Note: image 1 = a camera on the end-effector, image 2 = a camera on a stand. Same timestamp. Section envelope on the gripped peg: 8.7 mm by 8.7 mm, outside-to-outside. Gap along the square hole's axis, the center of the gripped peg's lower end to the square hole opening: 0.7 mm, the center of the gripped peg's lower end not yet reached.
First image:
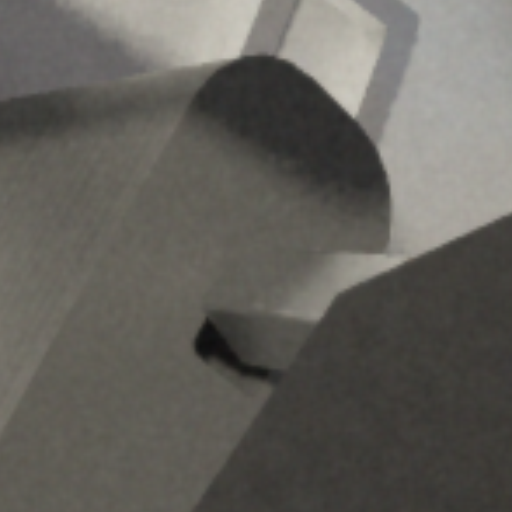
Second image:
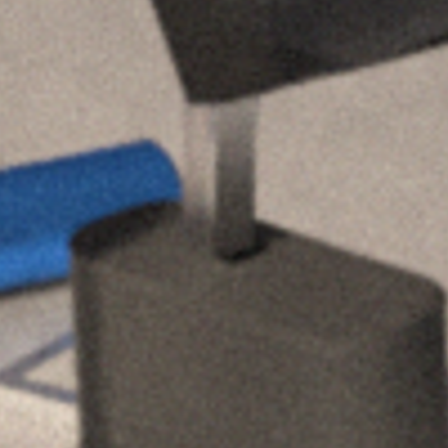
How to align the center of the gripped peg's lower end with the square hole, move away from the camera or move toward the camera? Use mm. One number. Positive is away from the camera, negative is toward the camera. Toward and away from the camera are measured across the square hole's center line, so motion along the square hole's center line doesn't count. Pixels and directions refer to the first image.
-0.4
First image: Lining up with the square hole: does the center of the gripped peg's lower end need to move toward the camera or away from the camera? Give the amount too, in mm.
0.4 mm toward
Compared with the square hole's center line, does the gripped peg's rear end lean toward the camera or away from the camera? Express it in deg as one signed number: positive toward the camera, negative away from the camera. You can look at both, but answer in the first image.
5.3
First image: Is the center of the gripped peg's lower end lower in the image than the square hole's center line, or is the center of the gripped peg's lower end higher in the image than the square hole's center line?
Higher
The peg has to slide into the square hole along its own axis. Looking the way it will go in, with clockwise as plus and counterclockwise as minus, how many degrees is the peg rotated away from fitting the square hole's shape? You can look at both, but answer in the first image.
+12.5°
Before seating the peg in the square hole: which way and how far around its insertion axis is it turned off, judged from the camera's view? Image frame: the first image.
clockwise 12.5°
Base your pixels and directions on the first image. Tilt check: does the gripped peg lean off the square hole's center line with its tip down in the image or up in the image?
Up
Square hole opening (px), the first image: [243, 335]
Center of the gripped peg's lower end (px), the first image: [251, 304]
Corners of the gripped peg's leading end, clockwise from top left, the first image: [256, 239], [304, 306], [247, 368], [196, 302]
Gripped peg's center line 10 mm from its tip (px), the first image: [311, 312]
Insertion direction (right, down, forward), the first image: [-0.72, 0.01, 0.69]
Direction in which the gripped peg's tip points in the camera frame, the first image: [-0.65, -0.06, 0.75]
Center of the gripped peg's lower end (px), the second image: [217, 242]
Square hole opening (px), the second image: [235, 248]
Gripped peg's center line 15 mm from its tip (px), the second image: [219, 156]
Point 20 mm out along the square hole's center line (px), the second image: [231, 128]
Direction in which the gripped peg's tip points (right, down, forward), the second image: [-0.04, 0.92, 0.40]
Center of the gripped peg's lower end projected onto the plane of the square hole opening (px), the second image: [217, 246]
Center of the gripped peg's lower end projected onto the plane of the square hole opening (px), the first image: [247, 304]
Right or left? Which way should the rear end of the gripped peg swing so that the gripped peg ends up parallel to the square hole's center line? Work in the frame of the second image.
Left
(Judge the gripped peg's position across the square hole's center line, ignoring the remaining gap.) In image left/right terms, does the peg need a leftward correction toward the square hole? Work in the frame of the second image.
No
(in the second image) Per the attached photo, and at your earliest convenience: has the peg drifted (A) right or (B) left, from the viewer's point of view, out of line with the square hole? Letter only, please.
B
